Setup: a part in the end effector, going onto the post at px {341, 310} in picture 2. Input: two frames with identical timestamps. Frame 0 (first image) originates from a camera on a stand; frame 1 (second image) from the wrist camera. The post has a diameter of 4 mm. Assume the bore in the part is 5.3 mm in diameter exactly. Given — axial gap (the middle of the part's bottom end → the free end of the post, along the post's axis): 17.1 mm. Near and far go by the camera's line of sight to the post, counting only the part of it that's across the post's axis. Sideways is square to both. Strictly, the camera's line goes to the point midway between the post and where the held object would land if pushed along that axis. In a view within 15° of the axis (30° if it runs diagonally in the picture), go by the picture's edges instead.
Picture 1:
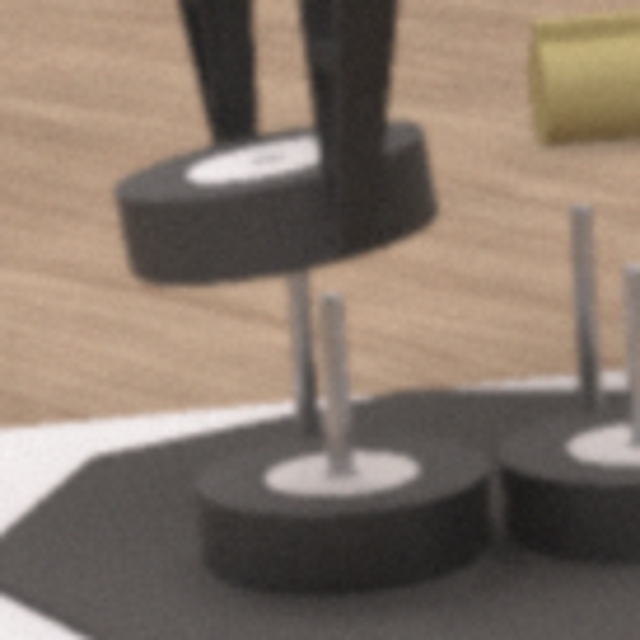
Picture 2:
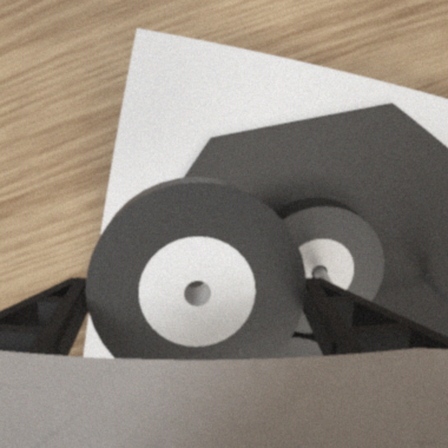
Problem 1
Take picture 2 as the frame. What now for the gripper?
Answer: Swing the part's rear end 5° to the left and 5° further from the camera, pivoting on its leading end. Shift the part 30.4 mm to the right and 30.3 mm further from the camera. Then push it straight on.
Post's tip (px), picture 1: (330, 294)
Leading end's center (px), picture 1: (285, 245)
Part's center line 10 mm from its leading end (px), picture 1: (271, 173)
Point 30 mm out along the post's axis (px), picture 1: (316, 91)
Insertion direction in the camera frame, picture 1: [0.06, 0.98, 0.17]
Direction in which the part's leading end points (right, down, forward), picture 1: [0.19, 0.97, 0.15]
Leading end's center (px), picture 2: (193, 276)
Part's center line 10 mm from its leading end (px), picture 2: (196, 290)
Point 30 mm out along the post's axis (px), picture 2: (376, 371)
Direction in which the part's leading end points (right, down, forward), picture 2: [-0.06, -0.07, 1.00]
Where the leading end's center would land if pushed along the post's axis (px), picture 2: (194, 249)
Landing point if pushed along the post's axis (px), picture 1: (293, 368)
